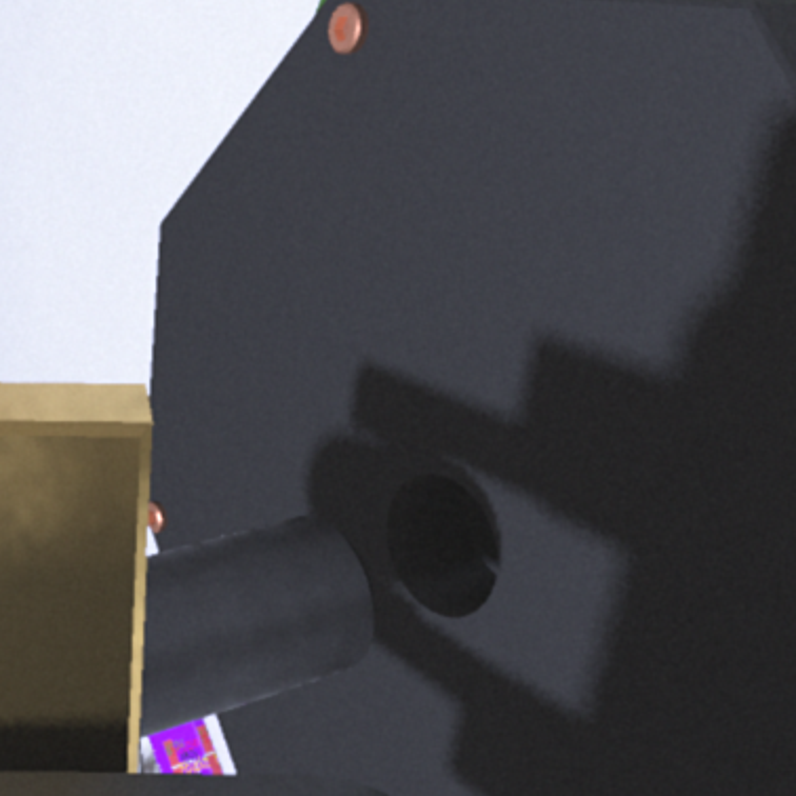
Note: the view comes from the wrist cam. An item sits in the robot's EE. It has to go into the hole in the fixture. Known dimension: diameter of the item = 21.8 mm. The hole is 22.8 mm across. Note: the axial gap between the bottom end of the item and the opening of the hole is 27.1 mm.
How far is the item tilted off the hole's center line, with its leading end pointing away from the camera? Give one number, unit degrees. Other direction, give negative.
-3
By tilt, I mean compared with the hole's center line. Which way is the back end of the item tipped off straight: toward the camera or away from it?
The back end is tipped away from the camera.
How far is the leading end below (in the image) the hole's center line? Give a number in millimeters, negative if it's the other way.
2
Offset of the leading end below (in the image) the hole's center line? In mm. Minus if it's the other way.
2
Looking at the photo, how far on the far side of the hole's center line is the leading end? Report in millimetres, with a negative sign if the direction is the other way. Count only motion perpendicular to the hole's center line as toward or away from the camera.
-7
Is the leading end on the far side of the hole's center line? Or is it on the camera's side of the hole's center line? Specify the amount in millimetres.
Camera's side, 7 mm
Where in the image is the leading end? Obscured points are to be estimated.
(333, 589)
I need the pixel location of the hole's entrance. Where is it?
(438, 545)
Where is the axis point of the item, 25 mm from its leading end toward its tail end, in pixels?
(175, 635)
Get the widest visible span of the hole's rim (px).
149 px
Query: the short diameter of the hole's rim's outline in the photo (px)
104 px
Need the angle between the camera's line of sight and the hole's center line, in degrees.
47 degrees
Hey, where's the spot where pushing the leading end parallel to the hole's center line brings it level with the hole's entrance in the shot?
(475, 547)
